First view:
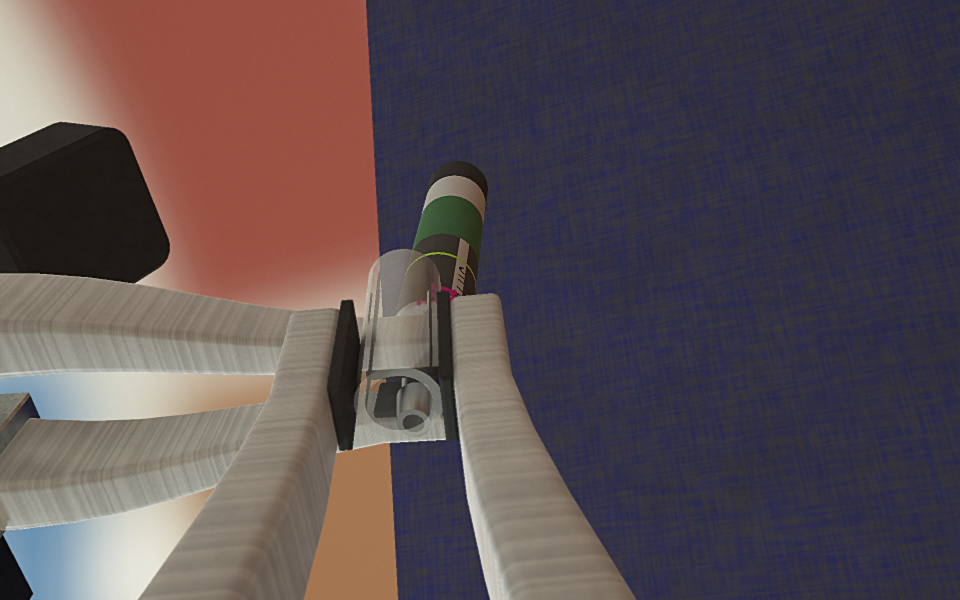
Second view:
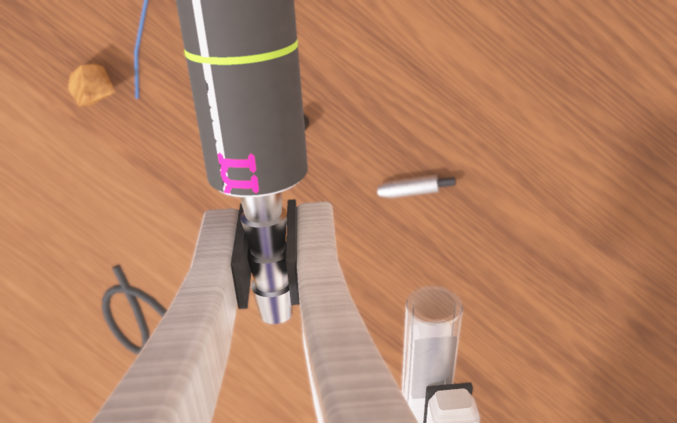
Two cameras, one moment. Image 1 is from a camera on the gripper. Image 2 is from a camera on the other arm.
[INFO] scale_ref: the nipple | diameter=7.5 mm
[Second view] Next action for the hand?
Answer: Swing the held tubing's rear end 6 deg to the near side, pivoting on its leading end. Shift the held tubing 28.7 mm left and 4.7 mm to the near side. Then push it straight on.
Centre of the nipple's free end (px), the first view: (413, 423)
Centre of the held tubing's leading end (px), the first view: (404, 279)
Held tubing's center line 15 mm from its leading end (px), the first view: (402, 335)
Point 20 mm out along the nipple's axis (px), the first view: (396, 509)
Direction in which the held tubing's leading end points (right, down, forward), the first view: [-0.06, -0.50, 0.86]
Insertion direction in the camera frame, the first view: [0.05, -0.50, 0.86]
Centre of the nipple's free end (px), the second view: (276, 313)
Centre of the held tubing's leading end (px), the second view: (434, 303)
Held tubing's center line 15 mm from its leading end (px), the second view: (429, 357)
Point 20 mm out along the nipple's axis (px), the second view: (286, 393)
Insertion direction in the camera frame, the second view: [-0.05, -0.87, -0.50]
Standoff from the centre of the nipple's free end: 3.1 mm
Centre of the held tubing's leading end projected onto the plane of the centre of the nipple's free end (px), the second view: (434, 290)
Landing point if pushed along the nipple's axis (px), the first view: (407, 269)
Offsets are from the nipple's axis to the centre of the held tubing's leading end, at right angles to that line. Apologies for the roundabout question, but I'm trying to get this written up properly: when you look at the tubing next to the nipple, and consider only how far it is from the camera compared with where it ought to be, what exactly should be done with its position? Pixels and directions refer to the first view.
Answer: Move it farther from the camera
